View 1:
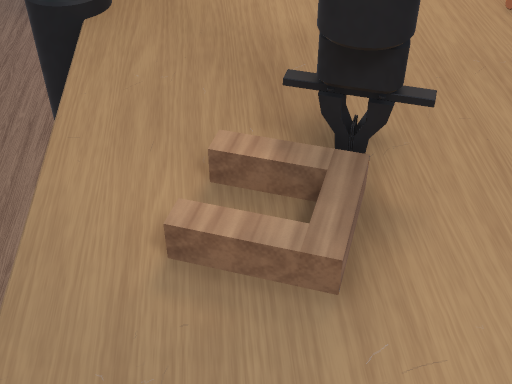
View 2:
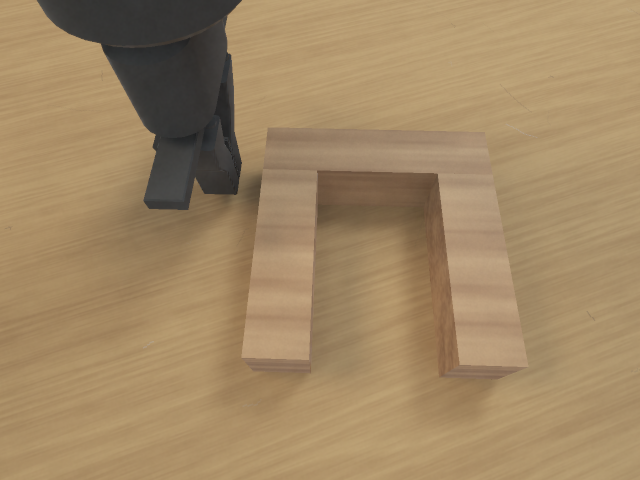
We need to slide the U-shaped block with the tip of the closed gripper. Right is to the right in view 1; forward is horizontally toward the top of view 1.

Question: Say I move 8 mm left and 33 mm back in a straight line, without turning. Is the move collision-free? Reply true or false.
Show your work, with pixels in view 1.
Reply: Path of the gripper's tip: (350, 154) to (344, 183)
Height above the table: 9 mm to 9 mm
After 15 mm, a finger hits the U-shaped block at (359, 176).
Answer: false
